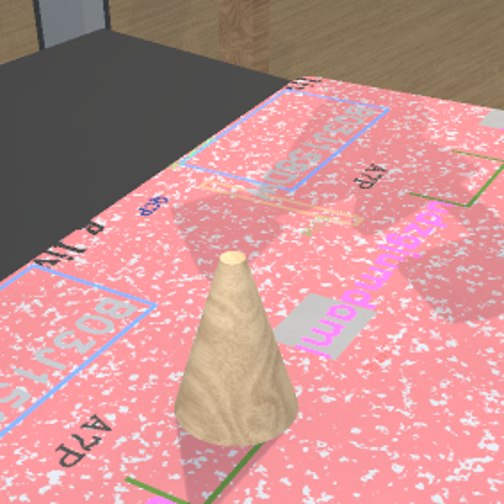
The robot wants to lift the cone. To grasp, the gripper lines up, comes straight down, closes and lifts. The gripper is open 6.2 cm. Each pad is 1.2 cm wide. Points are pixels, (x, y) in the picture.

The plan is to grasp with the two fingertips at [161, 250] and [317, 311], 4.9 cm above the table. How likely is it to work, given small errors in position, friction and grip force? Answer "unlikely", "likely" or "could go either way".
likely
